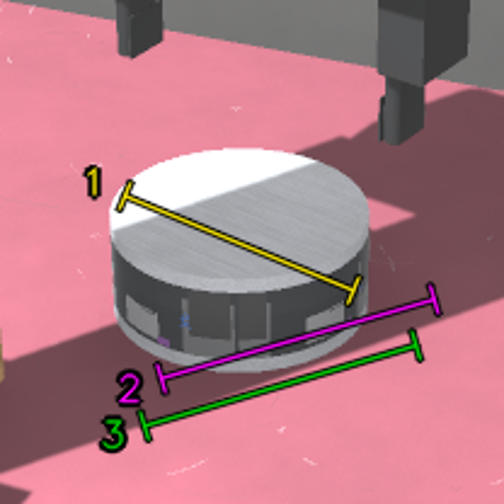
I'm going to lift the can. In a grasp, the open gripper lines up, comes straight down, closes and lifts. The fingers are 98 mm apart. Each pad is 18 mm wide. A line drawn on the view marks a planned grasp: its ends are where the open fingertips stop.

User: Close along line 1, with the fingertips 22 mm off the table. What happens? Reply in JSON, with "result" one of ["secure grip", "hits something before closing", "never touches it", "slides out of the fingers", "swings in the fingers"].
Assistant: {"result": "secure grip"}
